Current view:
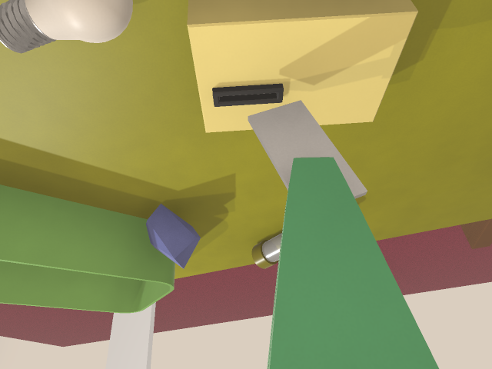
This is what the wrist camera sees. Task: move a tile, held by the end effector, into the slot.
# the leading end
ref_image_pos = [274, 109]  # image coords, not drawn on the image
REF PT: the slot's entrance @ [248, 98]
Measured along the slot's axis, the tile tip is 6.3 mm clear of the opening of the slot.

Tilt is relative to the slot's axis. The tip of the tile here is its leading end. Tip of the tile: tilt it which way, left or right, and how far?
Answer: 18° to the right

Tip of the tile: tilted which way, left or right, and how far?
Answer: 18° to the left

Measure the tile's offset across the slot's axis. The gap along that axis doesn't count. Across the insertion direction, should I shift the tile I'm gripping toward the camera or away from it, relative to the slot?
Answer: I should shift it toward the camera.

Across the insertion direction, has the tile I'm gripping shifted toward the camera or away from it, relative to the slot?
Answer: It has shifted away from the camera.

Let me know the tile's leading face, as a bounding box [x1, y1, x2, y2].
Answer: [247, 99, 300, 120]

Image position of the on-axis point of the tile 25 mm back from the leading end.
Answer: [301, 151]

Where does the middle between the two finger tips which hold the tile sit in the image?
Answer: [310, 167]

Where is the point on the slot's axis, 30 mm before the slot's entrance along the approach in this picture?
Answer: [254, 150]

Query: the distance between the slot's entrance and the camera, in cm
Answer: 15.0 cm

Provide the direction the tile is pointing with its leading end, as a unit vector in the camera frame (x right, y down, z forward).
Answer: [-0.38, -0.76, 0.53]

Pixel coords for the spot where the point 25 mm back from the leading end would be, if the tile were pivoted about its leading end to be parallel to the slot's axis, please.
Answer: [282, 154]

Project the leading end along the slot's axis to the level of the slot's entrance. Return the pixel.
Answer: [272, 99]
